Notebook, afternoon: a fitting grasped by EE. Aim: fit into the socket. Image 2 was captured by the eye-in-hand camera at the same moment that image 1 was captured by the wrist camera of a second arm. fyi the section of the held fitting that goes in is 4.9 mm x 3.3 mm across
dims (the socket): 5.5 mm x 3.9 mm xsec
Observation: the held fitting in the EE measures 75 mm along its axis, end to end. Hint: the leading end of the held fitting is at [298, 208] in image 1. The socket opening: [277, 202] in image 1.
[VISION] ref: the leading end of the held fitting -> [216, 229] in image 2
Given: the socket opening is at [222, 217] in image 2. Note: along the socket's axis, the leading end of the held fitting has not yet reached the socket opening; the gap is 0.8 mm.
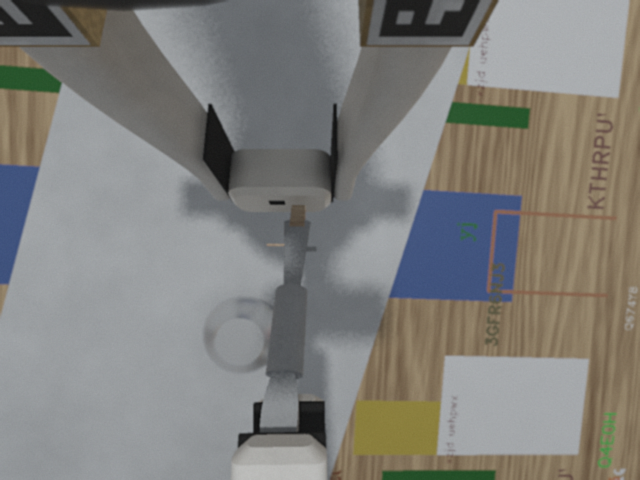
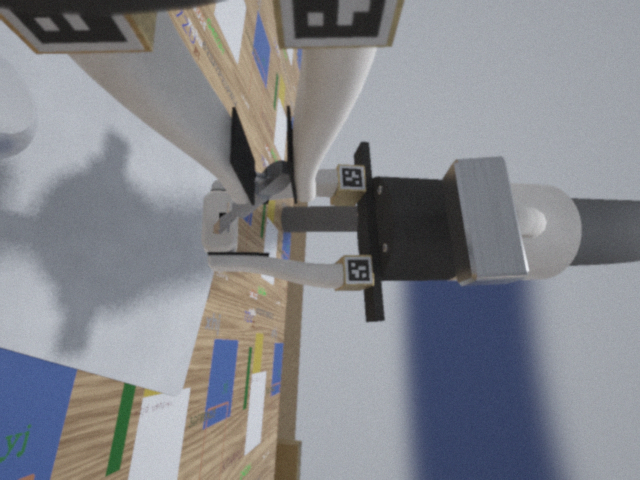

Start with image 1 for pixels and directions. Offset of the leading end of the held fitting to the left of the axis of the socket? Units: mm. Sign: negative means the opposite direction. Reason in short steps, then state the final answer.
Leading end at [298, 208], socket at [277, 202]
Gap along the axis ≈ 0.8 mm
Pushed straight in, it lands at [298, 205]
Its miss has a component of 21.8 px right
Scale that way ≈ 2.91 px/mm
Offset = 21.8 / 2.91 = 7.5 mm
So: -7.5
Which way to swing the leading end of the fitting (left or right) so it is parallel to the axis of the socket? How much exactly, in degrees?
3 degrees left
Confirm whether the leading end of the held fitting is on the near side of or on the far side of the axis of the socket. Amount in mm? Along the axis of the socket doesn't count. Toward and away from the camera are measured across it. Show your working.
Image 1: leading end at [298, 208], socket at [277, 202]
Image 2: leading end at [216, 229], socket at [222, 217]
Let g be the gap along the axis, d the offset away from image 1's camera, and s the offset to the right in image 1
s ≈ 7.5 mm
In image 1 it looks 1.4 mm out along the axis: 0.92 g + 0.39 d - 0.01 s = 1.4
In image 2 it looks -4.1 mm across the axis (right is positive): -0.96 d - 0.27 s = -4.1
Solving: g = 0.7 mm, d = 2.2 mm
So: 2.2 mm to the far side
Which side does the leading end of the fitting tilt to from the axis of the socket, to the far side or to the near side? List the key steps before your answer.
If it were straight, the fitting would be seen about 68° from end-on
It's seen about 46° from end-on
Its rear end leans 68 - 46 = 22° to the near side, so its leading end points to the far side
So: Far side
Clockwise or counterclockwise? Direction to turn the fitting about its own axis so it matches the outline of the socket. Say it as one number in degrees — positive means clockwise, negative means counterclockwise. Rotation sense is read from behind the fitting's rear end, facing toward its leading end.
0
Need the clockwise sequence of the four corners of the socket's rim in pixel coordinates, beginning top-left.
[268, 200], [284, 200], [285, 204], [269, 204]
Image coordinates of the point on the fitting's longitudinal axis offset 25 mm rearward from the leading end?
[293, 267]
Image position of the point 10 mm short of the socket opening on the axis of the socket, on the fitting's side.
[275, 230]
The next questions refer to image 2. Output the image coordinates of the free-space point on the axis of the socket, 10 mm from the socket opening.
[221, 210]
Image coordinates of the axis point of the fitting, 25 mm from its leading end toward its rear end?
[234, 214]
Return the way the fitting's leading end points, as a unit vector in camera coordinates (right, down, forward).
[-0.57, 0.26, 0.78]
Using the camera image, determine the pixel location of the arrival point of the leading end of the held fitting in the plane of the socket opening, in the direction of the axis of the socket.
[216, 229]
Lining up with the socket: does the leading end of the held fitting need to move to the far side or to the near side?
Far side
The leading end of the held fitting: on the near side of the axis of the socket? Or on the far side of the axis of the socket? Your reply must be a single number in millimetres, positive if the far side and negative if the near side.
-6.5
